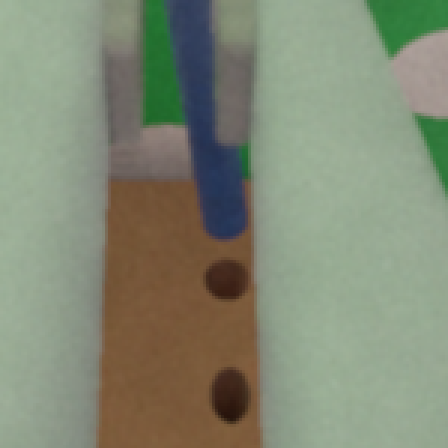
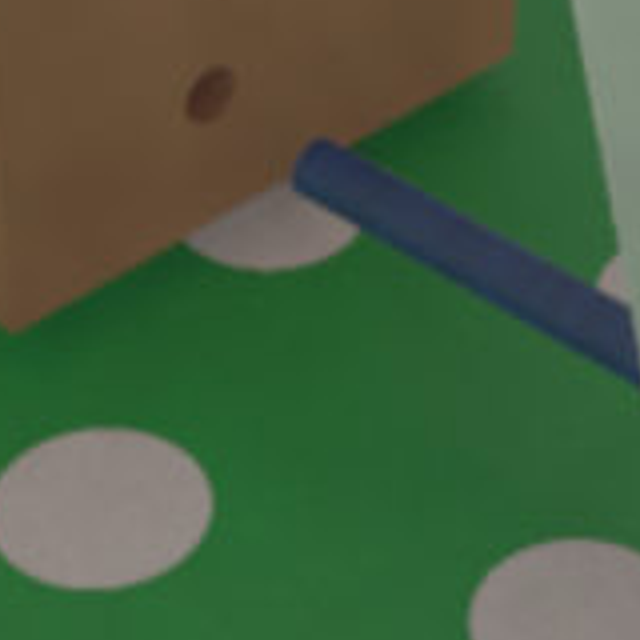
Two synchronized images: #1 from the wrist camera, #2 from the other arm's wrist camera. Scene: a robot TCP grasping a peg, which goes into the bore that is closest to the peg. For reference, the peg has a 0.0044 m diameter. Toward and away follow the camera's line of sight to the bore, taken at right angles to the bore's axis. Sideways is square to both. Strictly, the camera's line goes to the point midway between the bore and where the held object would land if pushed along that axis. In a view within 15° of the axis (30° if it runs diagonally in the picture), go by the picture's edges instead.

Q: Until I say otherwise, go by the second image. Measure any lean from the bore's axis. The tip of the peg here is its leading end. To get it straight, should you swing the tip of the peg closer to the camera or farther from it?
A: farther

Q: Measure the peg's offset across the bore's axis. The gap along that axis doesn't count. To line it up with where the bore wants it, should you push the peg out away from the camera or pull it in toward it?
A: Pull in

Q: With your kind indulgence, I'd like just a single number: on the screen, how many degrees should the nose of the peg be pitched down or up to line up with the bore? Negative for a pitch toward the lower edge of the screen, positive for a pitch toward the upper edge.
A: +4°
